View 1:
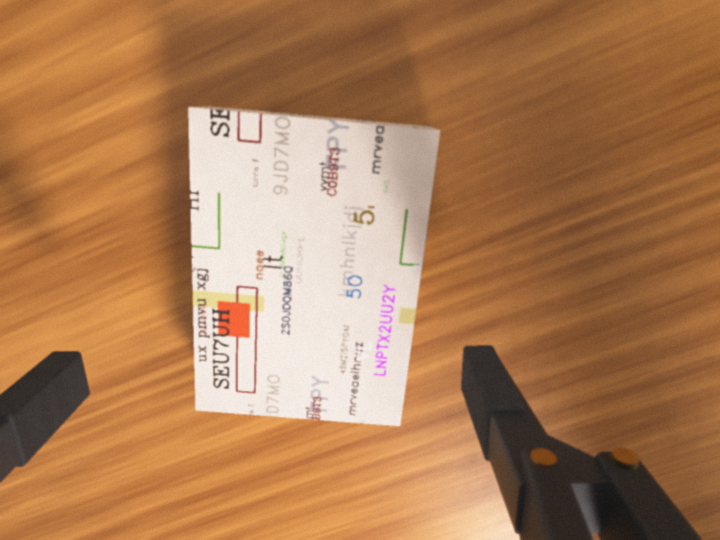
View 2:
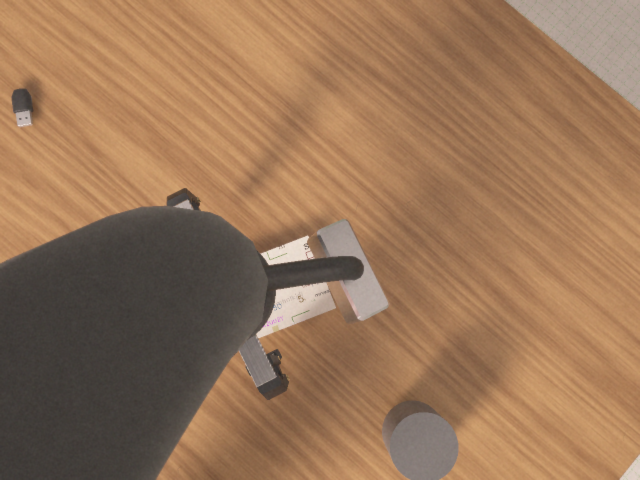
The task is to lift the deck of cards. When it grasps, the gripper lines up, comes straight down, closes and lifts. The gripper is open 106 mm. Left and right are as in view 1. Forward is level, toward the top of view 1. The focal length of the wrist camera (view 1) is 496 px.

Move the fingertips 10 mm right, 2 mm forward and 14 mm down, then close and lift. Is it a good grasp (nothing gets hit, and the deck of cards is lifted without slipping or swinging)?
Yes
